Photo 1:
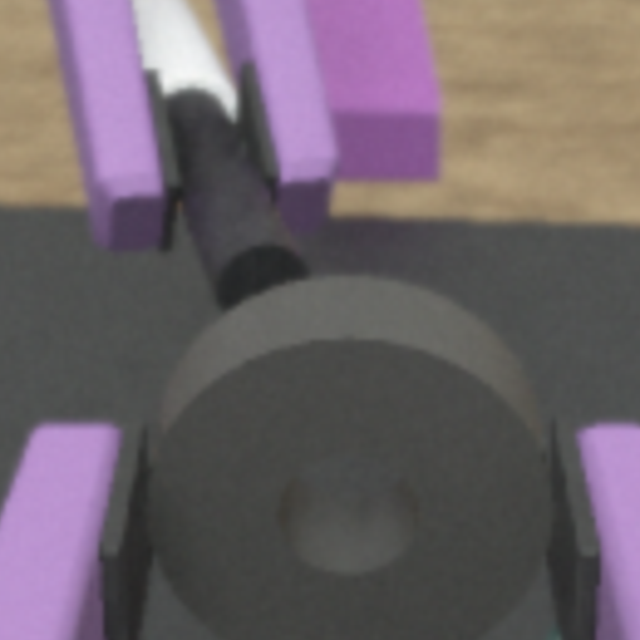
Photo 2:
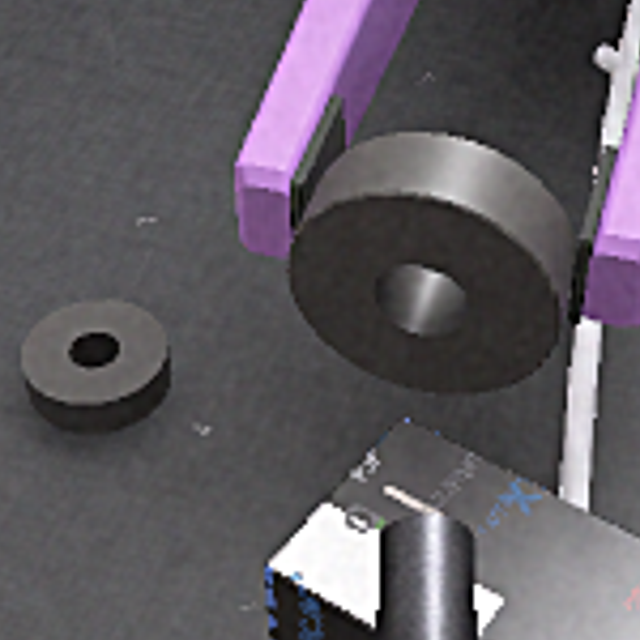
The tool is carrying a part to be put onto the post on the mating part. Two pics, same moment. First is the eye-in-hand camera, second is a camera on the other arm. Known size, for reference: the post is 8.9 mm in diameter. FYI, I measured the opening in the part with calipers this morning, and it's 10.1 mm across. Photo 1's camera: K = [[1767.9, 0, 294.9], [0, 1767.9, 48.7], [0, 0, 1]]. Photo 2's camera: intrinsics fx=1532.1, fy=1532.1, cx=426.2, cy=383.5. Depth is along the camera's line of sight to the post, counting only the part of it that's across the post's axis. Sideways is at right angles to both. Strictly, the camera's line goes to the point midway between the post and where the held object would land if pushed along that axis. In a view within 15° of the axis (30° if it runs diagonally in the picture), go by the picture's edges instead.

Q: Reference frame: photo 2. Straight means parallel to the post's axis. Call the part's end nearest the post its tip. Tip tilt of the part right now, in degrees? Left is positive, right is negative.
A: +15°

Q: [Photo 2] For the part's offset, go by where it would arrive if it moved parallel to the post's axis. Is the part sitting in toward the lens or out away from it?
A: in

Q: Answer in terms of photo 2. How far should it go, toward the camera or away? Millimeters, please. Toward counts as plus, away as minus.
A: -1.7 mm
